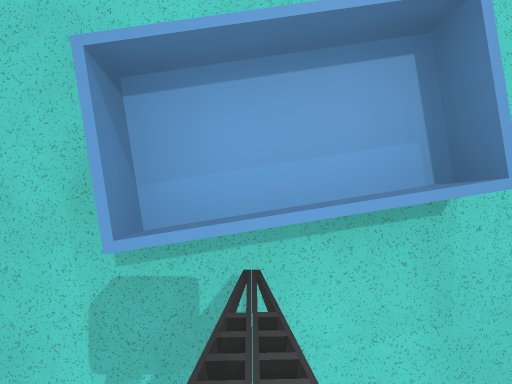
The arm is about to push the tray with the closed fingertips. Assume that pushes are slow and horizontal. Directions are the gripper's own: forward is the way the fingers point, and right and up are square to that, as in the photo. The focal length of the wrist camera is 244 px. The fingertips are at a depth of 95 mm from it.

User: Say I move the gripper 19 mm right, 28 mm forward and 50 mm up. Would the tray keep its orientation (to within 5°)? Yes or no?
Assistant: Yes
